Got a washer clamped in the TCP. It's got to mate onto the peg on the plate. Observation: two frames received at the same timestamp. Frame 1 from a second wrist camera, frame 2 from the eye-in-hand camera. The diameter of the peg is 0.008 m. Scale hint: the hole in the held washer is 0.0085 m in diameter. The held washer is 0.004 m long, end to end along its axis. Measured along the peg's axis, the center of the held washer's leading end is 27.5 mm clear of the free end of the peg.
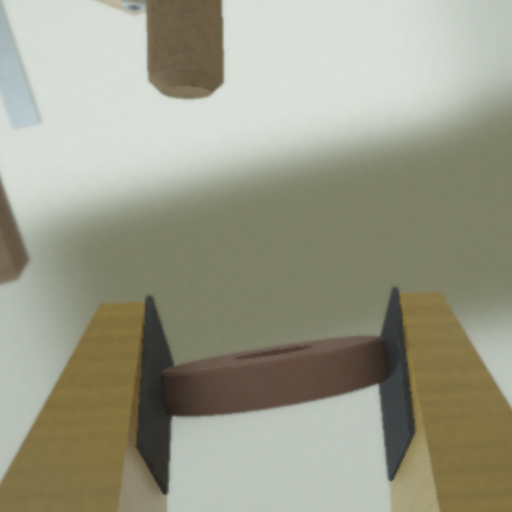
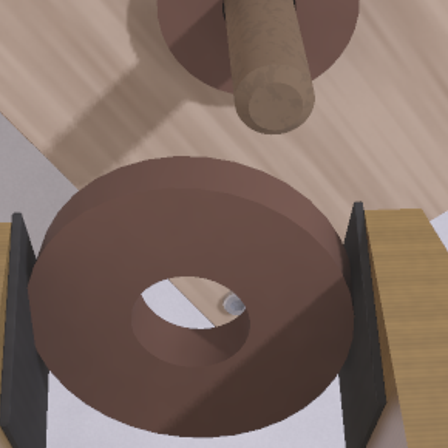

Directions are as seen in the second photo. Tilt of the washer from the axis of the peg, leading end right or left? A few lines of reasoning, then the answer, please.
Leading end at (196, 285)
10 mm back along its center line: (182, 380)
If it were straight, that would be at (199, 380)
The difference has a component of 17.2 px left
At about 14.99 px/mm, that's 17.2 / 14.99 = 1.1 mm
Its tail end leans asin(1.1 / 10) = 6° that way, so its leading end points right
Final answer: right
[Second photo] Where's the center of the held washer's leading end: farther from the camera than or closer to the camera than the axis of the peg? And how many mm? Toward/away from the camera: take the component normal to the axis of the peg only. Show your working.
The second photo: leading end at (196, 285), peg at (275, 106)
The first photo: leading end at (273, 352), peg at (186, 93)
Let g be the gap along the axis, d the offset away from the second photo's camera, and s the offset to the right in the second photo
s ≈ -8.2 mm
In the second photo it looks 12.2 mm out along the axis: 0.5 g + 0.86 d + 0.07 s = 12.2
In the first photo it looks 26.5 mm out along the axis: 0.97 g - 0.25 d + 0.05 s = 26.5
Solving: g = 27.5 mm, d = -1.1 mm
Final answer: closer, 1.1 mm
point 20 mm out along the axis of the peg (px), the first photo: (191, 283)
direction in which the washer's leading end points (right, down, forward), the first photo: [-0.15, -0.99, 0.04]
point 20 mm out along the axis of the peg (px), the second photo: (296, 227)
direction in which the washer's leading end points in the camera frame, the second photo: [0.01, -0.54, 0.84]
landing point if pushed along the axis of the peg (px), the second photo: (190, 104)
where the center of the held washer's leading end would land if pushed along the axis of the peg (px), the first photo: (266, 93)
